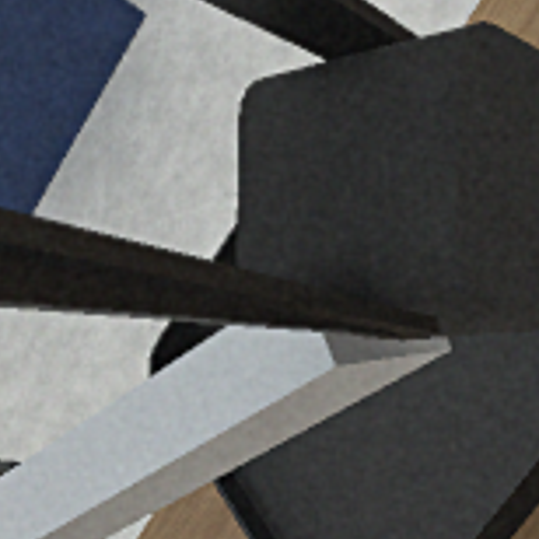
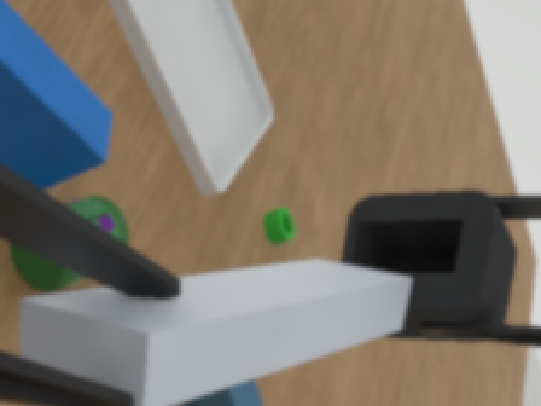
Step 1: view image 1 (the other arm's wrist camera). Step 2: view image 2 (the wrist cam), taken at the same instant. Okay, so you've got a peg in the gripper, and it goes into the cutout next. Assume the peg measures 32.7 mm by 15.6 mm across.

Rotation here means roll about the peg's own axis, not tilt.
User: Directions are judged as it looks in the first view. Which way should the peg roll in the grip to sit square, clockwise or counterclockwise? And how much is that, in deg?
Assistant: Clockwise, 19 deg

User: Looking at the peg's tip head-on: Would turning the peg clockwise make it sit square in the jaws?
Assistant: Yes

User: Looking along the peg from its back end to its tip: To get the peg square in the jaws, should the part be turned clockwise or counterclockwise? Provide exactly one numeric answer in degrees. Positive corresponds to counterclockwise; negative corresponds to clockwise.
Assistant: 19
